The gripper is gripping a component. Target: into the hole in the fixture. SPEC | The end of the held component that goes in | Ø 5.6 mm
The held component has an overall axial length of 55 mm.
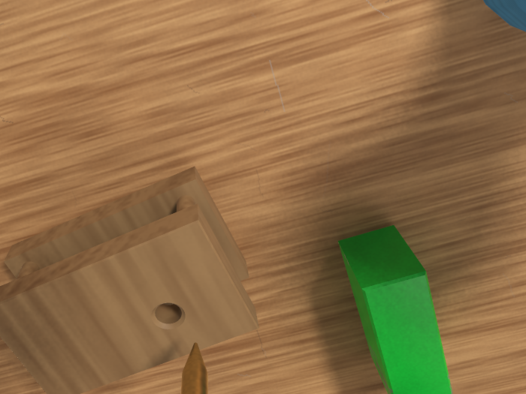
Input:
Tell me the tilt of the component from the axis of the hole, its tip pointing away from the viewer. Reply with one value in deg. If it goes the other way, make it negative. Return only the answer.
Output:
+1.7
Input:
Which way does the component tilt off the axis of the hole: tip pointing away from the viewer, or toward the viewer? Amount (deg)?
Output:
Away, 1.7°
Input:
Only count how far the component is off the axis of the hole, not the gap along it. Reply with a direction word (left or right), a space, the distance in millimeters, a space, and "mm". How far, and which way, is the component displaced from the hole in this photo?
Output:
right 6.5 mm
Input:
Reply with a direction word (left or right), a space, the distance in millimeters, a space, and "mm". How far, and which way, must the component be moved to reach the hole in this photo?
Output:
left 6.5 mm
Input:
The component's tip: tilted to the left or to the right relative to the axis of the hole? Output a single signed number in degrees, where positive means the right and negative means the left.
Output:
+3.1
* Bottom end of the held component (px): (195, 343)
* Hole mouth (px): (168, 316)
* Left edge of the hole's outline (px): (154, 316)
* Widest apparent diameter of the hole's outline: 27 px
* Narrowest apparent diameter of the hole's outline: 21 px
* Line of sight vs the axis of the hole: 44.1°
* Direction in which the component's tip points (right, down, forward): [0.05, -0.33, 0.94]
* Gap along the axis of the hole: 0.92 cm
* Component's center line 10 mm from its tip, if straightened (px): (197, 382)
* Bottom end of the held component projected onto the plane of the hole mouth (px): (194, 313)
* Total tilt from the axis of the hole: 3.5°
